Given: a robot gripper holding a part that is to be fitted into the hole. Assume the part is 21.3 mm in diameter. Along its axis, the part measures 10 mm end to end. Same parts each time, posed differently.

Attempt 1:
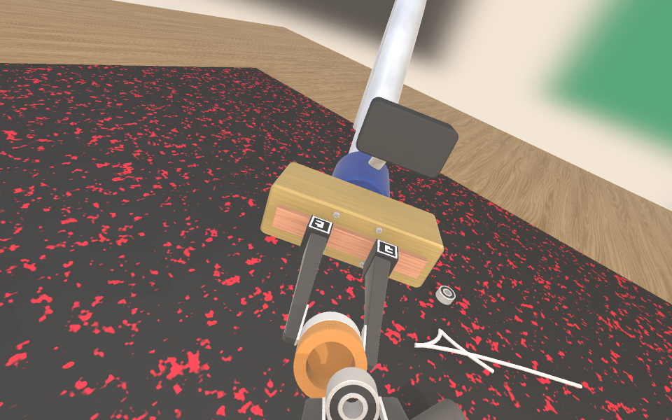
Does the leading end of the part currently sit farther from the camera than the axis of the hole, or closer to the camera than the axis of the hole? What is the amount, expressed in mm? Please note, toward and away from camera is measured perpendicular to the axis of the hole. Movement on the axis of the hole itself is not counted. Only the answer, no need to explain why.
farther, 7.4 mm
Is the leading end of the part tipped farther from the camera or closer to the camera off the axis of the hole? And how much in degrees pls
farther, 1.2 degrees
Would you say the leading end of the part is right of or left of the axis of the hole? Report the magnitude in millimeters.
right, 8.0 mm

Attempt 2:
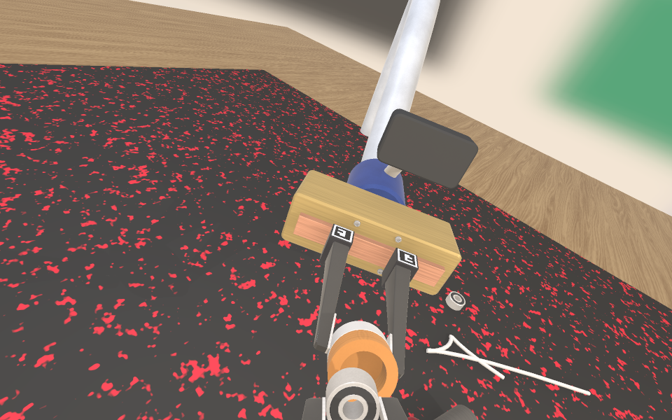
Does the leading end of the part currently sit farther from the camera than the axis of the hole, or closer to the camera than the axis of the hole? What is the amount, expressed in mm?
closer, 1.4 mm
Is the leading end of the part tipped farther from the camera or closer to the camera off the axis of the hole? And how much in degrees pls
closer, 1.8 degrees
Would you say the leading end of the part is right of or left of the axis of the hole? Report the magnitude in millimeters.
left, 6.4 mm

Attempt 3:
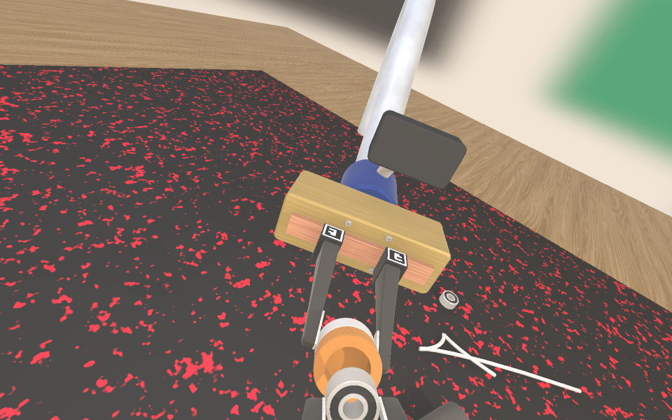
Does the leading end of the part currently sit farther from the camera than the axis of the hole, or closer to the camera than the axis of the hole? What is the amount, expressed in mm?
0.0 mm
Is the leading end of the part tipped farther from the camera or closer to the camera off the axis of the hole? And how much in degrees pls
0.0 degrees
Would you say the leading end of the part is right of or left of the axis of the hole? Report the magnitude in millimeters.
0.0 mm

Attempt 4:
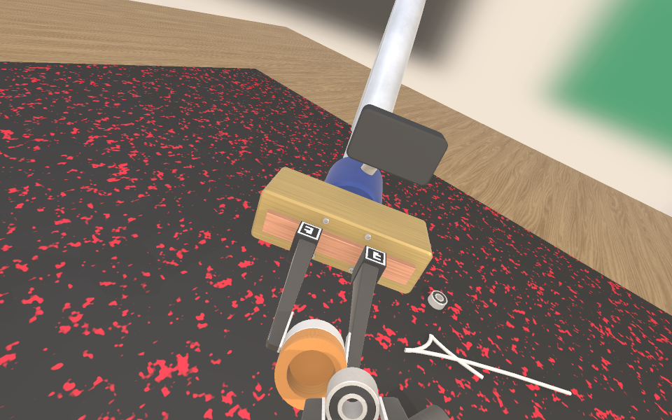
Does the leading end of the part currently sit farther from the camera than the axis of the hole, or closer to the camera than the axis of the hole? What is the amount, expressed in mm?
farther, 2.6 mm
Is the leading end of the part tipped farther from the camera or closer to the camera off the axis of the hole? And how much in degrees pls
closer, 0.1 degrees
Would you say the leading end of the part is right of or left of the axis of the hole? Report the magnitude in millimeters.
right, 17.6 mm

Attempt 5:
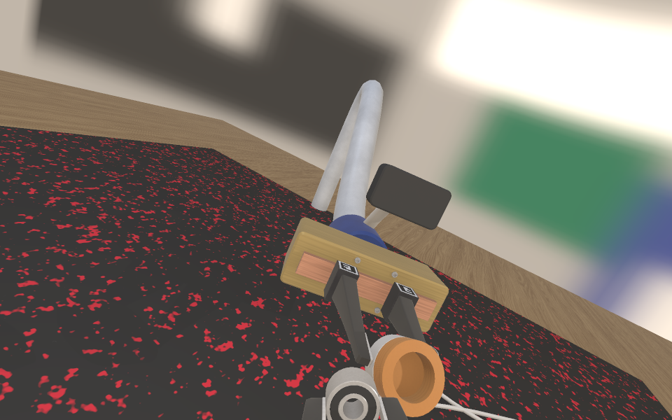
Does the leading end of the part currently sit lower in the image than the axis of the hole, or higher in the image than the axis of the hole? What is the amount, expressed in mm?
lower, 1.7 mm
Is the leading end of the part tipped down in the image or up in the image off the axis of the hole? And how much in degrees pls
up, 16.2 degrees
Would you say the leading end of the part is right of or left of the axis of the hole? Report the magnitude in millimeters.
left, 34.2 mm

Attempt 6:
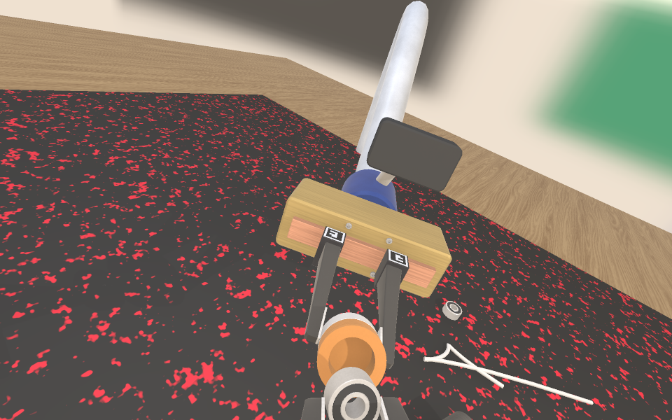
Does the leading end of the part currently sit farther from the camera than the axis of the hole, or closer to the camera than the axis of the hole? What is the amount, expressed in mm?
farther, 5.7 mm
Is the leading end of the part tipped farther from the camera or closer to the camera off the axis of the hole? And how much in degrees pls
closer, 3.7 degrees
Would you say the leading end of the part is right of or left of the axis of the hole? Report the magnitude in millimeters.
left, 3.6 mm

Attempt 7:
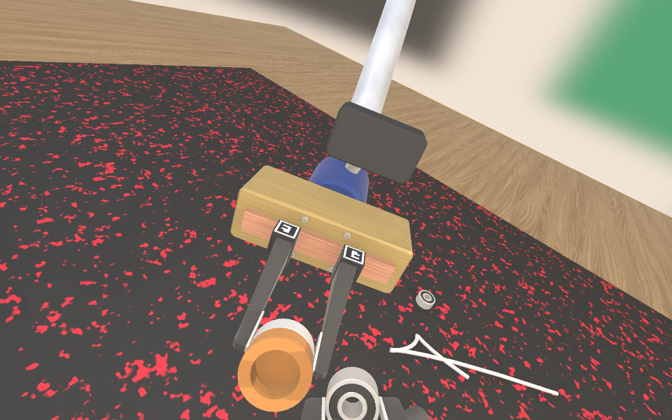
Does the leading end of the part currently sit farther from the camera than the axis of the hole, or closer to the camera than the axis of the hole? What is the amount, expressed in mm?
farther, 1.0 mm
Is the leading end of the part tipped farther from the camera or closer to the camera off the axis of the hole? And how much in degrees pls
farther, 2.7 degrees
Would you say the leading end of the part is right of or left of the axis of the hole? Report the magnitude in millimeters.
right, 33.6 mm

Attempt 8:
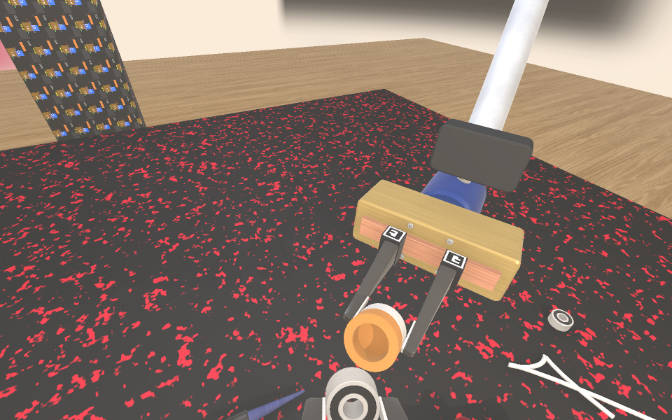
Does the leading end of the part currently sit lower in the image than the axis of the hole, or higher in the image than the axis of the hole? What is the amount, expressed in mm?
lower, 0.7 mm
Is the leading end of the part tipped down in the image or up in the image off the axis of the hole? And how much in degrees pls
up, 1.9 degrees
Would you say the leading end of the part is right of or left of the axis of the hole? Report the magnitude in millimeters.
right, 7.4 mm
